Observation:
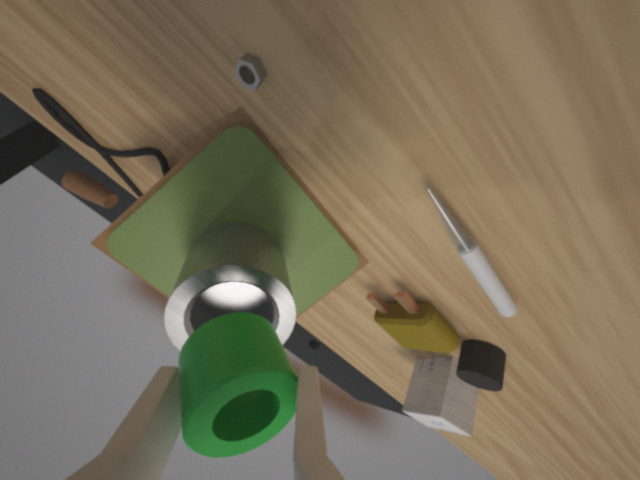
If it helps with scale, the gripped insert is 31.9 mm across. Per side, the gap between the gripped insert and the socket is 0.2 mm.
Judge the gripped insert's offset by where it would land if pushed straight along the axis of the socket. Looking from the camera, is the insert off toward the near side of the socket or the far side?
Near side
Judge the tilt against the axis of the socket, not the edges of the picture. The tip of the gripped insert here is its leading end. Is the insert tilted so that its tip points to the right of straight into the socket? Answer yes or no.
no
